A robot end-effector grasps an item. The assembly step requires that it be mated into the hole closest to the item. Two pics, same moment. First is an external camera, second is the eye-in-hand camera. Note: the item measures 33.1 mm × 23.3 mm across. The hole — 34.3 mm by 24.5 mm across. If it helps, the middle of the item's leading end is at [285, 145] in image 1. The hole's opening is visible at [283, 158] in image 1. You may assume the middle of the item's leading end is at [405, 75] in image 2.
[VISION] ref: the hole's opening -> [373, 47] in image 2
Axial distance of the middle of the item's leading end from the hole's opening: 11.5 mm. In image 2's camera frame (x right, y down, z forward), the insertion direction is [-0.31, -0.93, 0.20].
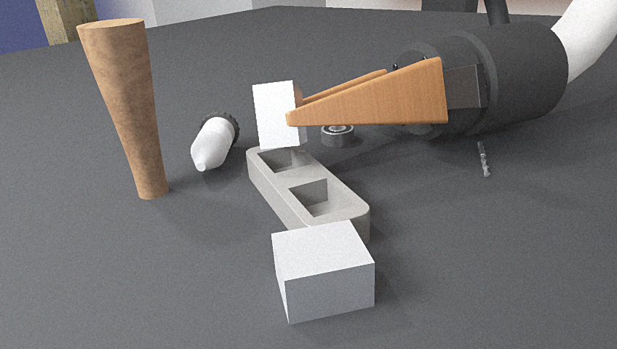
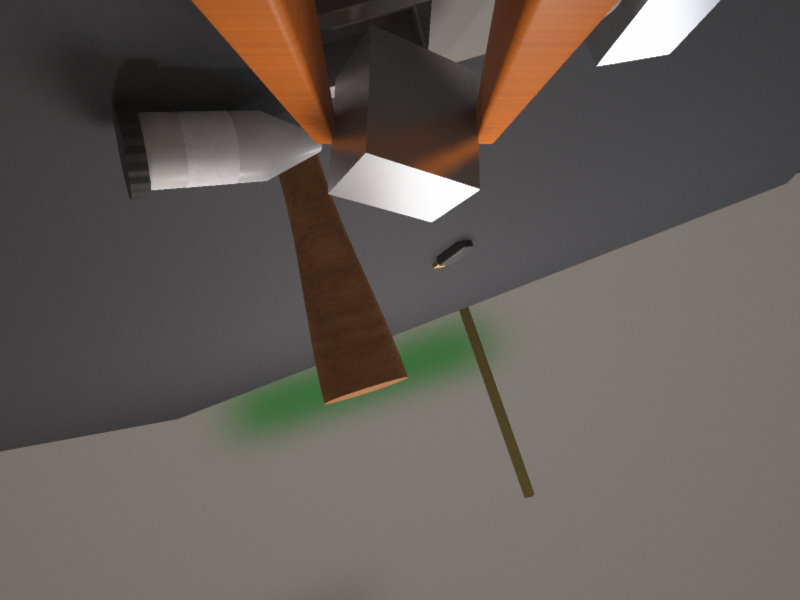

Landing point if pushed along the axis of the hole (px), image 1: [286, 161]

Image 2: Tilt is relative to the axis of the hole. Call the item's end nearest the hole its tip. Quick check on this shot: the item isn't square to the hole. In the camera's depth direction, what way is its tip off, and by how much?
Away from the camera, 9°

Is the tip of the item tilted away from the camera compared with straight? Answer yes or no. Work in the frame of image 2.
yes
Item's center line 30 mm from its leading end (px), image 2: [403, 168]
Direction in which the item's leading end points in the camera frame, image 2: [0.02, -0.96, 0.29]
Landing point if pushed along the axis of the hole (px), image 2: [393, 41]
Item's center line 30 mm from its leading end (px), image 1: [279, 96]

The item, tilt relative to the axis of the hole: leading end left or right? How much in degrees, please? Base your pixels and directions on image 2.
Right, 18°

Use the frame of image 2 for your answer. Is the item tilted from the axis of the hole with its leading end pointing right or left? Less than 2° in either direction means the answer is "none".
Right

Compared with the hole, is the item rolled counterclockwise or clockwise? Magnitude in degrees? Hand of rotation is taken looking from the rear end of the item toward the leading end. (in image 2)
Clockwise, 31°

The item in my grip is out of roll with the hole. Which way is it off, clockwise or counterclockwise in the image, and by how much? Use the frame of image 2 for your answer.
Clockwise, by 31°.
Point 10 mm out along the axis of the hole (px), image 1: [281, 144]

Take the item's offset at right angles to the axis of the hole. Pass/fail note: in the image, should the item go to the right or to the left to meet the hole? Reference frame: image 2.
To the left

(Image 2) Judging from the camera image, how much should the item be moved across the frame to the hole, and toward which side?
5.9 mm toward the left
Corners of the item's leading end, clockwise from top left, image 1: [260, 149], [272, 144], [307, 141], [299, 145]

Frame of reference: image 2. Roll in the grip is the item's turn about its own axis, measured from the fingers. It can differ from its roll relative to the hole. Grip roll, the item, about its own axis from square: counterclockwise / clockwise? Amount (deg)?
Clockwise, 30°
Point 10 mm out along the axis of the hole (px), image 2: [383, 77]

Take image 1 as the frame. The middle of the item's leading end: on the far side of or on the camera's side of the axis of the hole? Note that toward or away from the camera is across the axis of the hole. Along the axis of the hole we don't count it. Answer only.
Camera's side

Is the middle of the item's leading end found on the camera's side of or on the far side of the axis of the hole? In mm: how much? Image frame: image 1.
Camera's side, 5.6 mm
